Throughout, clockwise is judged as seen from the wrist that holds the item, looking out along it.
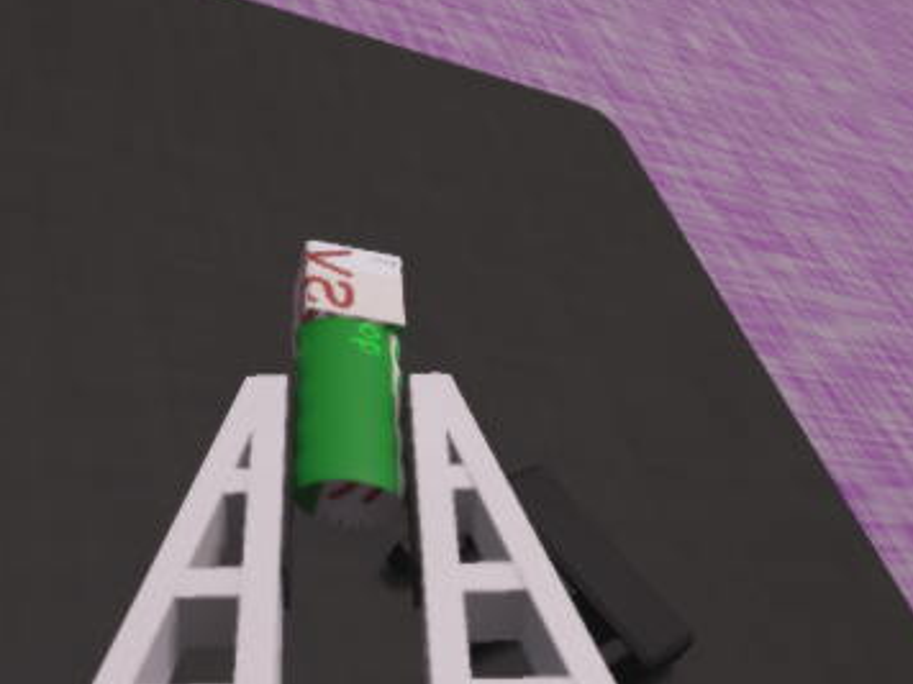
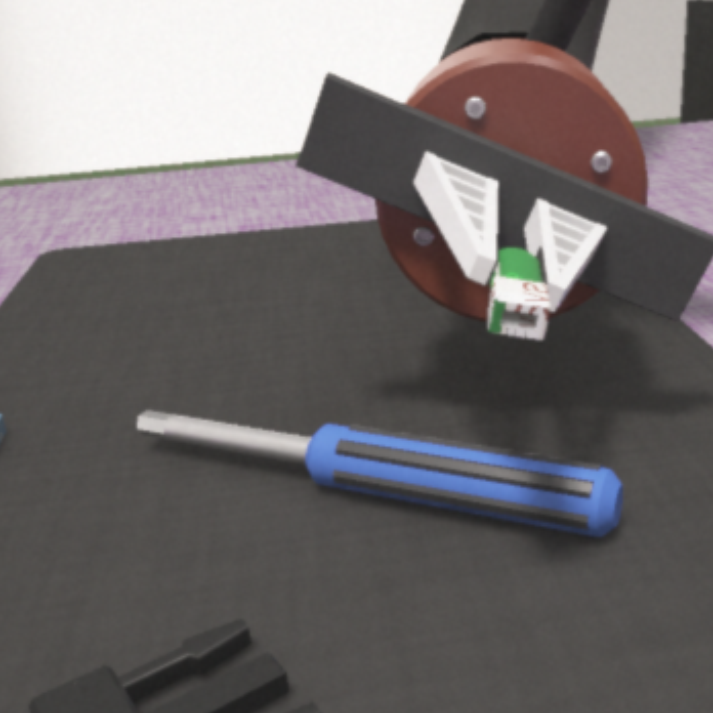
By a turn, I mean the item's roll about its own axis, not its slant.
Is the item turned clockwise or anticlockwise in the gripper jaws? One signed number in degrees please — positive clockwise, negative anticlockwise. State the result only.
+14
